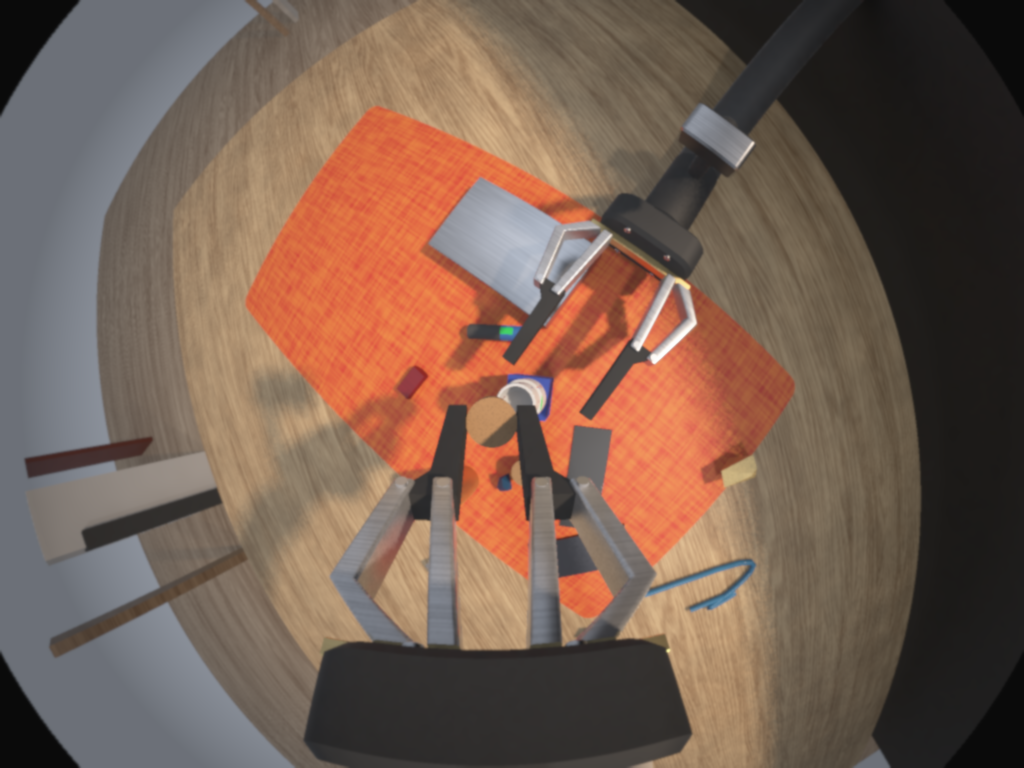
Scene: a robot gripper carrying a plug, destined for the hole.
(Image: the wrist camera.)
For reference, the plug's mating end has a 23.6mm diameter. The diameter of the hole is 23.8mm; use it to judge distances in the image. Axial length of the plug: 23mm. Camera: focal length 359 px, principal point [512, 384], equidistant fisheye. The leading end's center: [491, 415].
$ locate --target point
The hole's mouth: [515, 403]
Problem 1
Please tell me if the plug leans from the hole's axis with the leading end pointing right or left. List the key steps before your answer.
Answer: Leading end at [491, 415]
20 mm back along its center line: [491, 421]
If it were straight, that would be at [481, 420]
The difference has a component of 9.8 px right
At about 1.95 px/mm, that's 9.8 / 1.95 = 5.0 mm
Its tail end leans asin(5.0 / 20) = 14° that way, so its leading end points left
=> Left
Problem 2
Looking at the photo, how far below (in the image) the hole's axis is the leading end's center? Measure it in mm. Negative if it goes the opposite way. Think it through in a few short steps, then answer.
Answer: Leading end at [491, 415], hole at [515, 403]
Gap along the axis ≈ 47.5 mm
Pushed straight in, it lands at [509, 406]
Its miss has a component of 2.7 px down in the image
Scale that way ≈ 1.47 px/mm
Offset = 2.7 / 1.47 = 1.8 mm
=> 1.8
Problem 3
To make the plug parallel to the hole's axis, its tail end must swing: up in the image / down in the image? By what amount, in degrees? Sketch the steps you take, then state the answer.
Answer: Leading end at [491, 415]
20 mm back along its center line: [491, 421]
If it were straight, that would be at [481, 420]
The difference has a component of 1.2 px down in the image
At about 2.0 px/mm, that's 1.2 / 2.0 = 0.6 mm
Its tail end leans asin(0.6 / 20) = 2° that way, so its leading end points up in the image
=> Up, 2°
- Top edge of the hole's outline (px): [515, 386]
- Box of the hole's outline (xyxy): [498, 386, 532, 421]
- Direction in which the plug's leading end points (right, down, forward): [-0.06, -0.07, 1.00]
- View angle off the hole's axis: 12°
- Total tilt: 15°
